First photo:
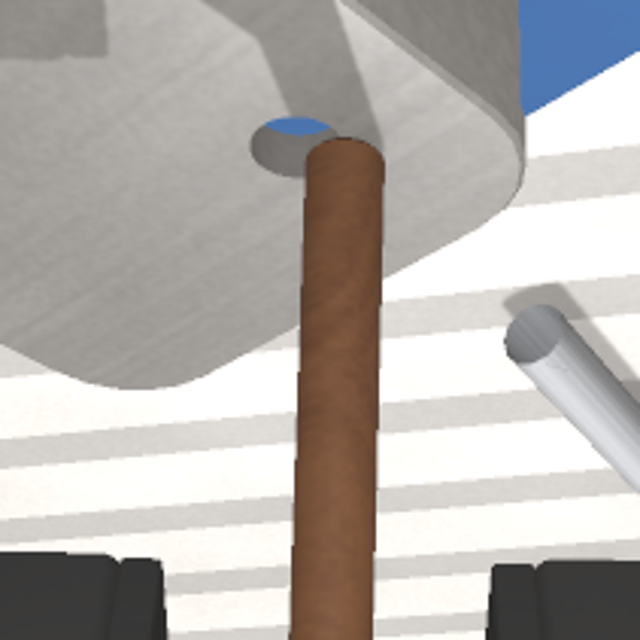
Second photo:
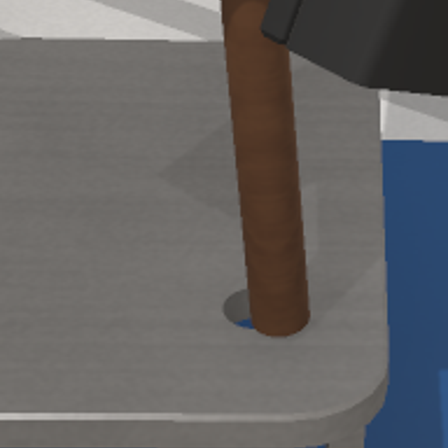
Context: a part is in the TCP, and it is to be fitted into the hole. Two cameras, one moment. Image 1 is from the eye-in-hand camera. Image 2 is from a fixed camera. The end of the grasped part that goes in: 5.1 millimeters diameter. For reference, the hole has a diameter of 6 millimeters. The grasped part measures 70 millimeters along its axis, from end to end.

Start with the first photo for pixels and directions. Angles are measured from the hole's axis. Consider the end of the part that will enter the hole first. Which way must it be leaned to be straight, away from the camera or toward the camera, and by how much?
Away from the camera, 6°

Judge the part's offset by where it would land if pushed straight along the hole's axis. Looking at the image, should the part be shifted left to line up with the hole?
Yes
